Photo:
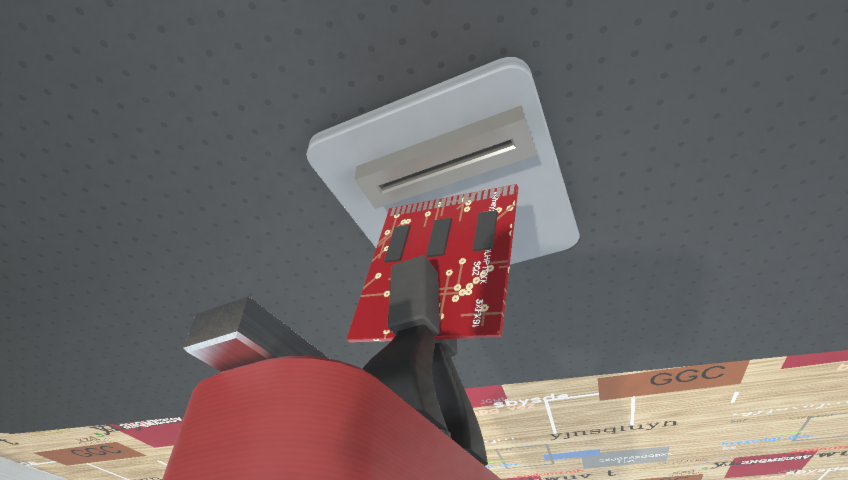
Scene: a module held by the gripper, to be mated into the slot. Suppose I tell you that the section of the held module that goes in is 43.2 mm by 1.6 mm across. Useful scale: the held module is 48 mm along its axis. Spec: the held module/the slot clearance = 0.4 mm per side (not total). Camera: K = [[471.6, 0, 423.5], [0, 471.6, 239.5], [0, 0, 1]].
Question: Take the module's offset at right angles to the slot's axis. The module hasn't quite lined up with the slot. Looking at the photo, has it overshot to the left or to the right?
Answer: It has overshot to the right.

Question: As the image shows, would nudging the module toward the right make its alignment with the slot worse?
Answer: Yes

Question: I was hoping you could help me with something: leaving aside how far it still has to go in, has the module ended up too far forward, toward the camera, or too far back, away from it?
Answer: back

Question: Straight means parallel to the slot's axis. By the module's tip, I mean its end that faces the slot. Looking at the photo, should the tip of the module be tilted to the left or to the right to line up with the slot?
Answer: To the left.

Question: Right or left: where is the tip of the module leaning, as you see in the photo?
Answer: right

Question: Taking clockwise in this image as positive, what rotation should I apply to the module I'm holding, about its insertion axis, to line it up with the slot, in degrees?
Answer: +2°

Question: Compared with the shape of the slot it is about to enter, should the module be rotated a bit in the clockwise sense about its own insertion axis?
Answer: Yes

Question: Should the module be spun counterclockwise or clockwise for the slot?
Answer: Clockwise

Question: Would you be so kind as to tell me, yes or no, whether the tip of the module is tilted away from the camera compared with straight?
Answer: No
